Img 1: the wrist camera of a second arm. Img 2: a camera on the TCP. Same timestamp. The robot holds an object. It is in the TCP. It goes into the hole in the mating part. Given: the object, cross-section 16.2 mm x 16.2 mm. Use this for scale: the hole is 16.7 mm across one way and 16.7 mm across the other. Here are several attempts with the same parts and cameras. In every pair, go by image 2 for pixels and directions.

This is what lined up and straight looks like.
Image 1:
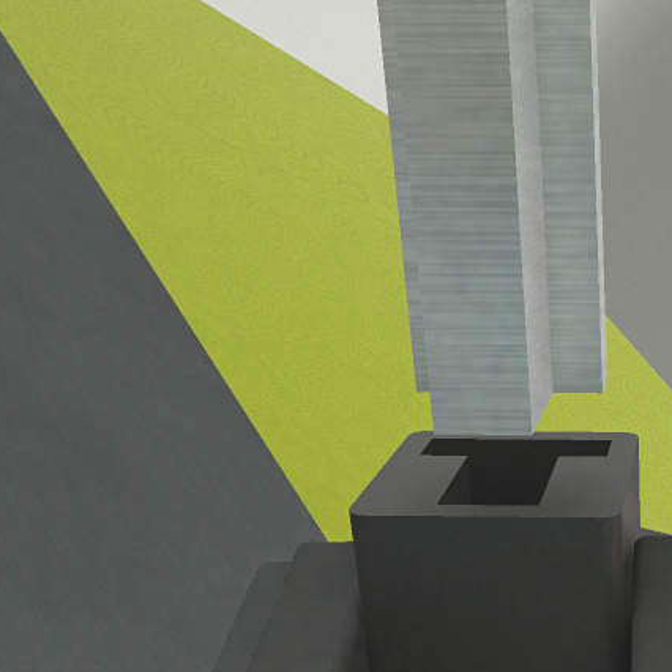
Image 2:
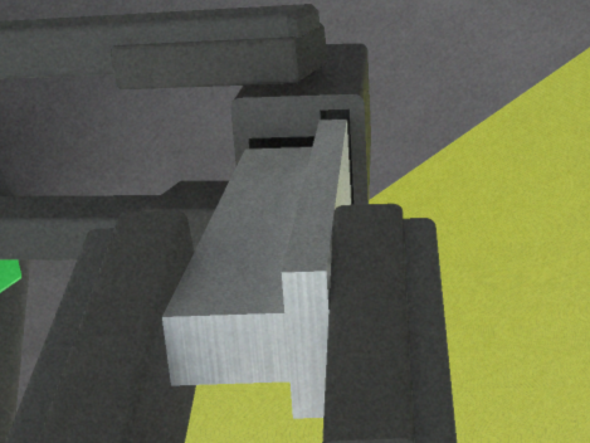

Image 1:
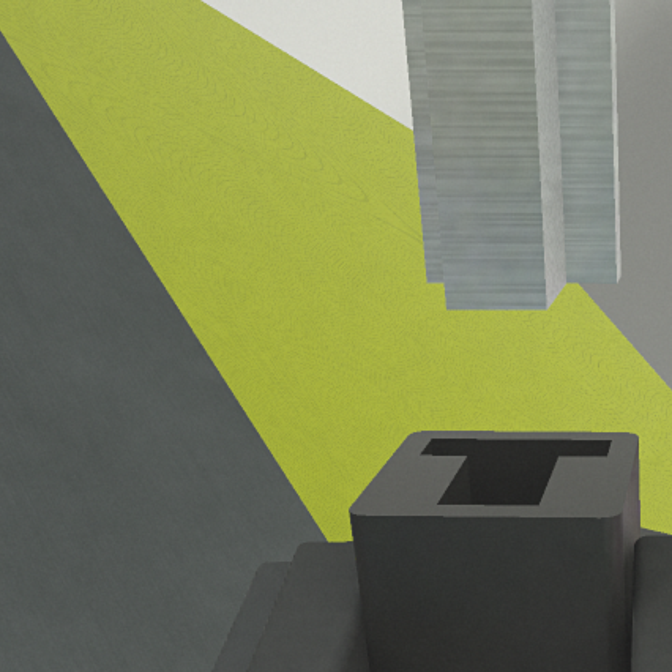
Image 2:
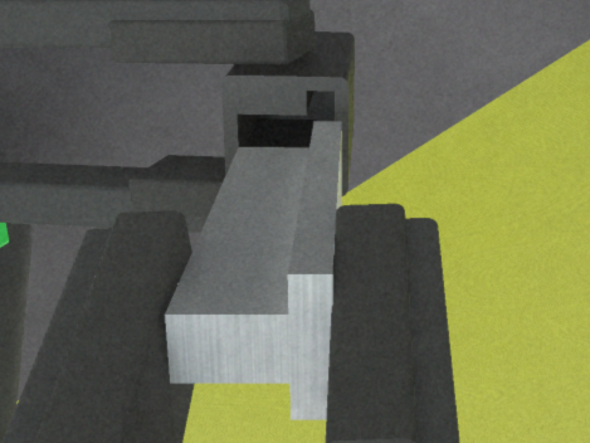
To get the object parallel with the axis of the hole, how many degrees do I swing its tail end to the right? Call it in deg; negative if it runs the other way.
-1

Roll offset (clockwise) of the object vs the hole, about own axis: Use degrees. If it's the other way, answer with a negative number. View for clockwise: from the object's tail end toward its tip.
0

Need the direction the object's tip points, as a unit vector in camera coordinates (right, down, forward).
[-0.04, -0.35, 0.94]

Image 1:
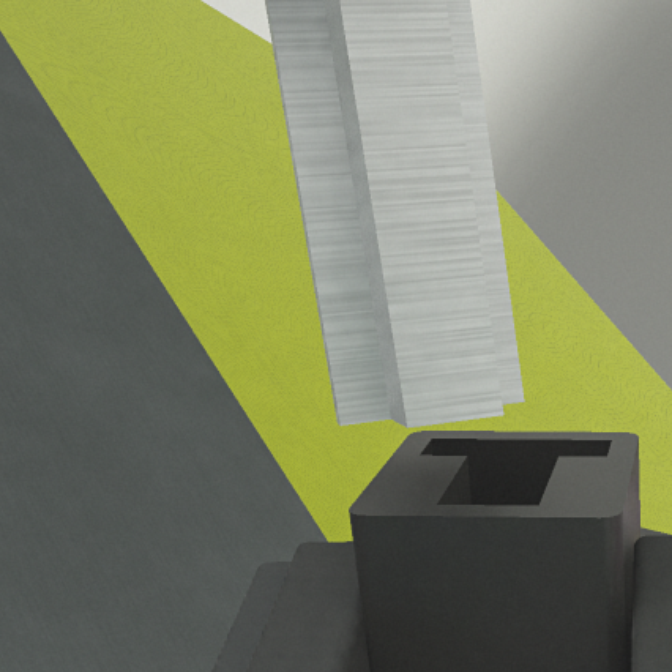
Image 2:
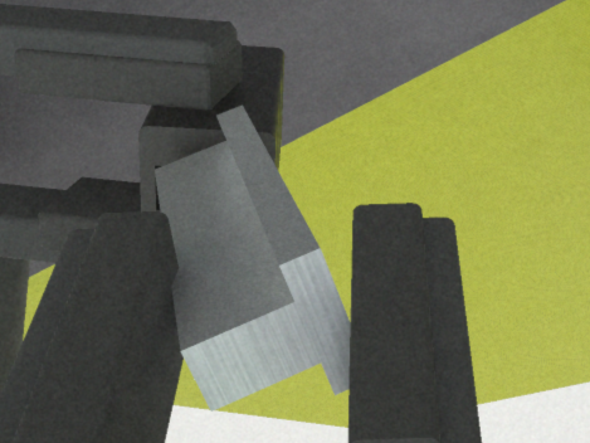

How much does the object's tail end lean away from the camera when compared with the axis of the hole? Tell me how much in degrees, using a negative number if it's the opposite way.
-9

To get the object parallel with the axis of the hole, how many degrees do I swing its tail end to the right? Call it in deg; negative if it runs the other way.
-10

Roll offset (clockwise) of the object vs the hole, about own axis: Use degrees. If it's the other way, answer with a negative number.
-23

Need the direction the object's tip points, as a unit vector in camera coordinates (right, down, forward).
[-0.28, -0.35, 0.90]
